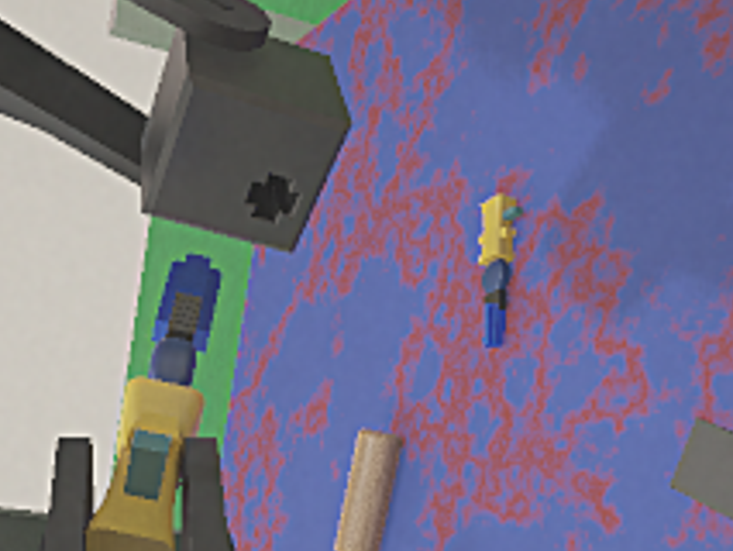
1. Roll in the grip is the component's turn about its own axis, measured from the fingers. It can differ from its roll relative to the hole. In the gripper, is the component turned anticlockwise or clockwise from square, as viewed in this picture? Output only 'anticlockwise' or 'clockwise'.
clockwise
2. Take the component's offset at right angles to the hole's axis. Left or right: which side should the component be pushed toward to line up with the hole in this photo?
right
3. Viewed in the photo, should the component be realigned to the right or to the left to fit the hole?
Right
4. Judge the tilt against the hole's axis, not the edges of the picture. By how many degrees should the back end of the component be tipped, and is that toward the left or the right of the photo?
9°, toward the right.
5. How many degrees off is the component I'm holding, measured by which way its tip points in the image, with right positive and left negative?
9°
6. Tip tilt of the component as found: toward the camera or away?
As found, the tip is tilted 3° away from the camera.
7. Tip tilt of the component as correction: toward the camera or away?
As correction, the tip should be tilted 3° toward the camera.
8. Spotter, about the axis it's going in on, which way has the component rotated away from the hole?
Counterclockwise
